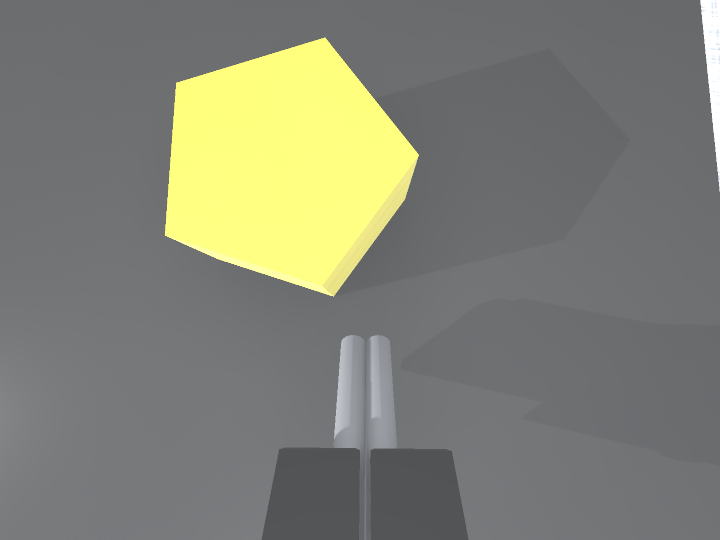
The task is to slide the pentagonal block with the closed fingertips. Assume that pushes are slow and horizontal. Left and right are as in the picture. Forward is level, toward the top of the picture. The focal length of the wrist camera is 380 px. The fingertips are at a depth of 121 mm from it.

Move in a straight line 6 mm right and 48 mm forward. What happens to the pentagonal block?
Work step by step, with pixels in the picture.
The push goes from (365, 357) to (381, 211).
In the picture, it goes mostly up.
The center of mass is at (293, 181). Projected to the push's height, it's at (296, 185).
The push's line passes right of the center of mass.
Pushing up, right of the center of mass, turns it counterclockwise.
Answer: It slides, and turns counterclockwise by about 20° (seen from above).
